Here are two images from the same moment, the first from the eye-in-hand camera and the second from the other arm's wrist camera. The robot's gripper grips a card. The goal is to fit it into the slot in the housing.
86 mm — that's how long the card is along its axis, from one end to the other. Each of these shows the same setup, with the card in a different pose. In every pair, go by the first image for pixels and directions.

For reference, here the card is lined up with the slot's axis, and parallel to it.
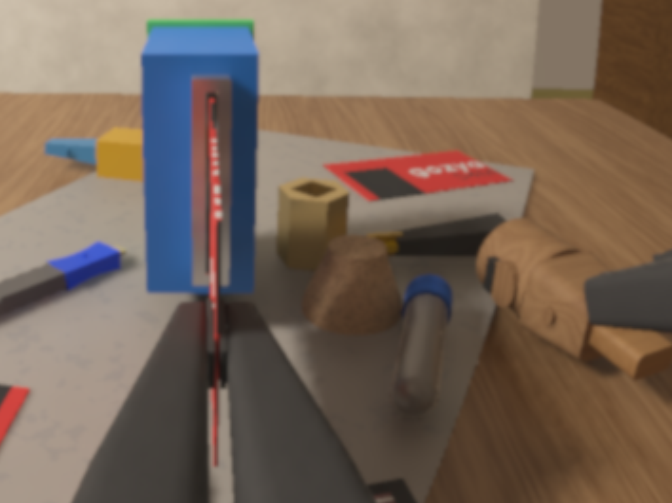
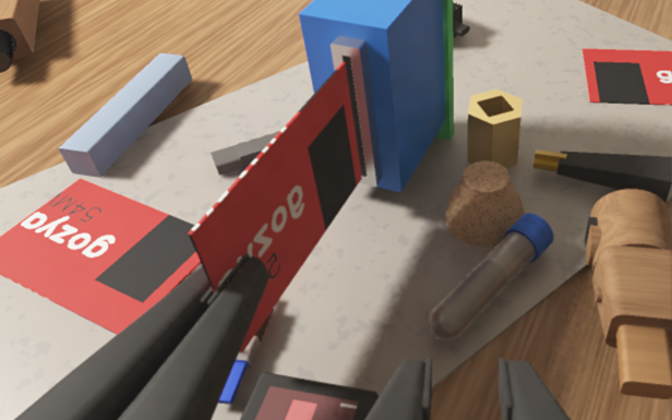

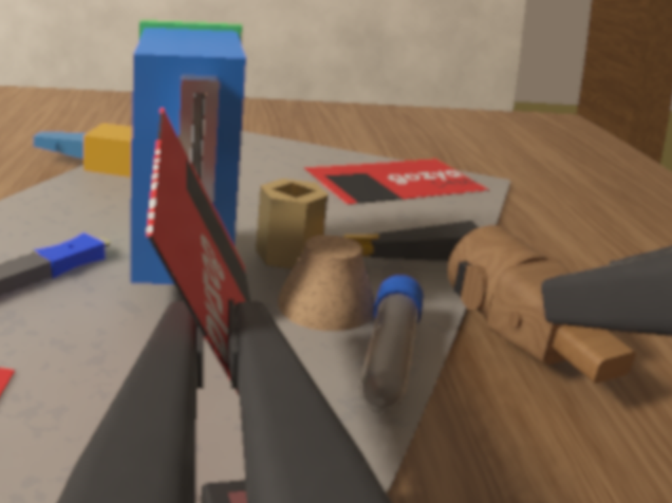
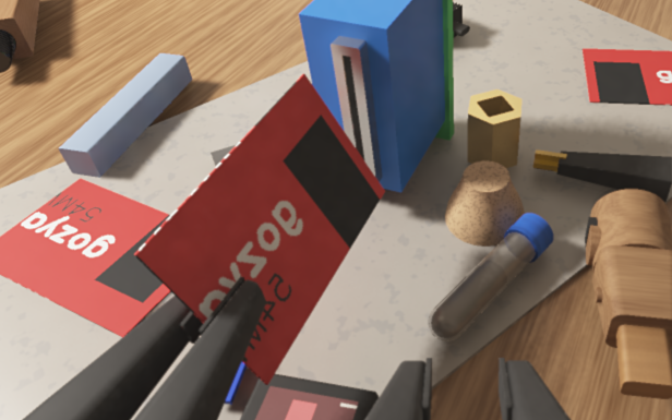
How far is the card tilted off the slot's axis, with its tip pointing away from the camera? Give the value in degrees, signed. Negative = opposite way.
0
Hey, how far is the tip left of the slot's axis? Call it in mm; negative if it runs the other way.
-2.4
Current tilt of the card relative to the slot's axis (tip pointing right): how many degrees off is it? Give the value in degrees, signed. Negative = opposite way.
-1
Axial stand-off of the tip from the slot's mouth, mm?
11.5 mm

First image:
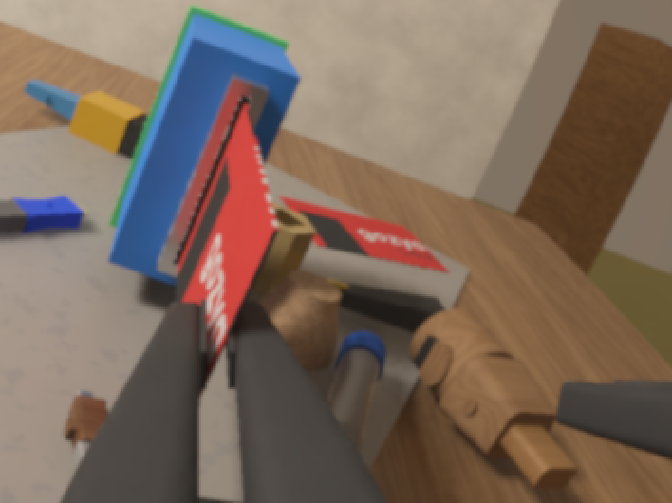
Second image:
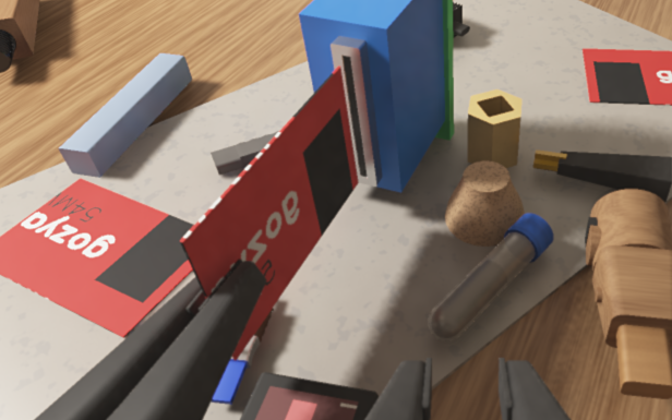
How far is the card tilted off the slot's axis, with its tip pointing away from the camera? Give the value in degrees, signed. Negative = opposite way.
0
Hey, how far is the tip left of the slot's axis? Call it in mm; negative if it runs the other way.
-0.1
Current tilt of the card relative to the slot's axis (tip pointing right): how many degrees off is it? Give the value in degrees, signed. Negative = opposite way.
0
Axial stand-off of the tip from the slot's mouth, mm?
5.0 mm
